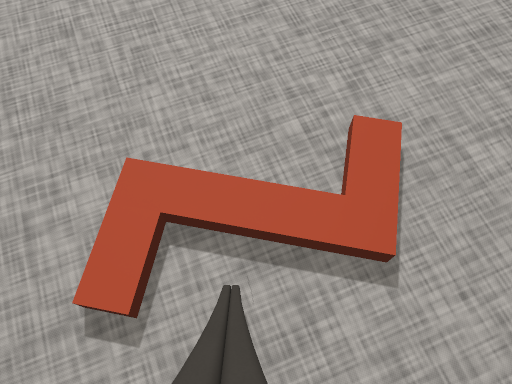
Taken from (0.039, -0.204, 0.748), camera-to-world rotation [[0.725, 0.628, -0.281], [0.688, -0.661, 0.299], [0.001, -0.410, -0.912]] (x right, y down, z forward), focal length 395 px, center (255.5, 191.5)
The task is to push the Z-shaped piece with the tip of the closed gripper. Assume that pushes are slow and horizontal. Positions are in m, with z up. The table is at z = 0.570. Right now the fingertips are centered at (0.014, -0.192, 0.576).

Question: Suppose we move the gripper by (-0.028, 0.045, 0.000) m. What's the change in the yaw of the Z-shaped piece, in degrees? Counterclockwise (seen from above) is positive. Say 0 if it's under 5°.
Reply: 0
